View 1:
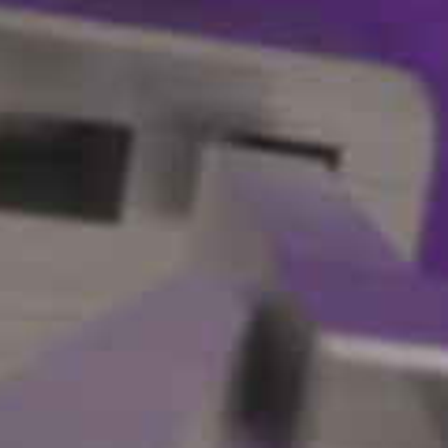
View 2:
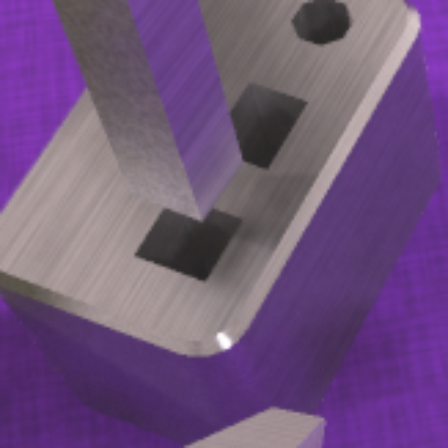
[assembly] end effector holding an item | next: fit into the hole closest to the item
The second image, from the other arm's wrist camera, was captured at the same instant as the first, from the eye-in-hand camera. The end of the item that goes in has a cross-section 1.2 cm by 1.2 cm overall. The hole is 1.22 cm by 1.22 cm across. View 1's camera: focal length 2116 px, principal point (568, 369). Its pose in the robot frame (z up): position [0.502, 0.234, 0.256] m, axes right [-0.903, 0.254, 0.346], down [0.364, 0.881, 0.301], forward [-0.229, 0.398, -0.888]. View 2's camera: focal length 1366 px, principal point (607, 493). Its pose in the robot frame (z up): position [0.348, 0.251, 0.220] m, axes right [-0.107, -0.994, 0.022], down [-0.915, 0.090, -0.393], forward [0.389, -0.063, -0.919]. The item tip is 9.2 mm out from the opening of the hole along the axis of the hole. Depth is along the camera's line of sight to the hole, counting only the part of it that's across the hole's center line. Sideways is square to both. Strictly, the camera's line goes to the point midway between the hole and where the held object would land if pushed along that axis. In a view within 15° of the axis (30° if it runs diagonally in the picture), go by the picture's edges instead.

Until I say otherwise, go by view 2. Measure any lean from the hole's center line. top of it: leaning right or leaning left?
right

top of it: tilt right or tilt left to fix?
left

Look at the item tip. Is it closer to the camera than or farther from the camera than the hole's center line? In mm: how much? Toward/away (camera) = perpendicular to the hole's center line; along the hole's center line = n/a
3.0 mm farther

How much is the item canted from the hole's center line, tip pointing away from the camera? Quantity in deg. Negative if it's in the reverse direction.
-3

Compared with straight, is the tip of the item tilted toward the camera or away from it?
The tip is tilted 3° toward the camera.
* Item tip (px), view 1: (254, 210)
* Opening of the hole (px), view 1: (277, 195)
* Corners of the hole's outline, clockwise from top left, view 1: (229, 130), (342, 146), (323, 257), (211, 244)
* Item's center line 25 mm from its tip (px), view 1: (293, 273)
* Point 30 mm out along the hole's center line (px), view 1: (349, 269)
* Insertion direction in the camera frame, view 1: [-0.35, -0.30, 0.89]
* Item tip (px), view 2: (187, 178)
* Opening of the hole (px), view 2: (188, 237)
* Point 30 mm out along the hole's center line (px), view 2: (130, 109)
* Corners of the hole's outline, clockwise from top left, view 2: (172, 193), (243, 219), (205, 282), (133, 255)
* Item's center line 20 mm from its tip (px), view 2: (154, 80)
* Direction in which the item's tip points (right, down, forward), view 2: [-0.05, 0.46, 0.89]
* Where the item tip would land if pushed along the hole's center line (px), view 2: (203, 214)
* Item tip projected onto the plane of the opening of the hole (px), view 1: (235, 189)

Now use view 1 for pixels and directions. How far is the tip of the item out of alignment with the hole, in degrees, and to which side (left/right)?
4 degrees, right
